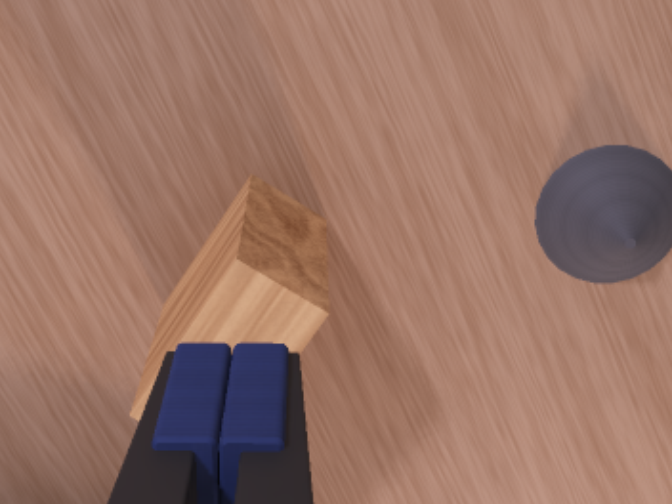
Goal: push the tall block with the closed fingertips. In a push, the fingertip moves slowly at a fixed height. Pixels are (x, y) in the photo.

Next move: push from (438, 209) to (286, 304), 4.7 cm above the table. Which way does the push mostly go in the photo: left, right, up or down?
left

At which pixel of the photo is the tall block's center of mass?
(236, 308)

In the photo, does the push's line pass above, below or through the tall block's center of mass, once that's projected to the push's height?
Through it

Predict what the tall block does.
It slides along with almost no turn.
